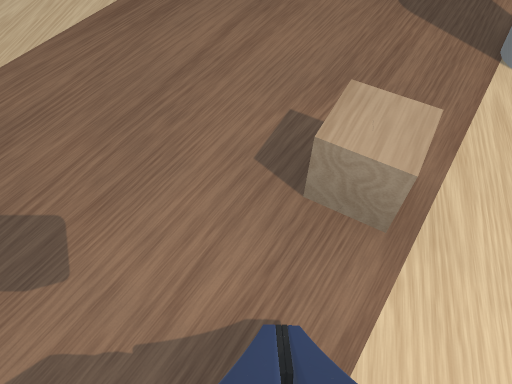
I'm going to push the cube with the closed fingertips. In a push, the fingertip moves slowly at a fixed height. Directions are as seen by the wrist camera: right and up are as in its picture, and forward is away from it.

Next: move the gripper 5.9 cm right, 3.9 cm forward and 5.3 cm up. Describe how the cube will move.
It slides, and turns counterclockwise by about 30° (seen from above).
